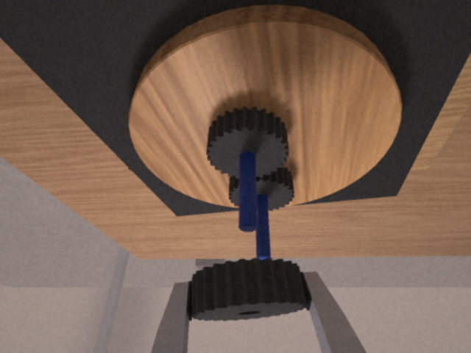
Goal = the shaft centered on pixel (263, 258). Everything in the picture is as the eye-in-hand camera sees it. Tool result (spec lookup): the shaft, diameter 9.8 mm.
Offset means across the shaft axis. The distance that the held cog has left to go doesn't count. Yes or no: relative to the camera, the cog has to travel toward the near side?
No
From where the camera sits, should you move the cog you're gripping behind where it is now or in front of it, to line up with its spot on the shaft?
Behind
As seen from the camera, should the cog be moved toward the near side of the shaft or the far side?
far
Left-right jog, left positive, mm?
-10 mm
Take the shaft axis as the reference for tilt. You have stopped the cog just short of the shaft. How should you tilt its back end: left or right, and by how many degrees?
Left, 6°
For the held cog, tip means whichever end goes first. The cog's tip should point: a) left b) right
b
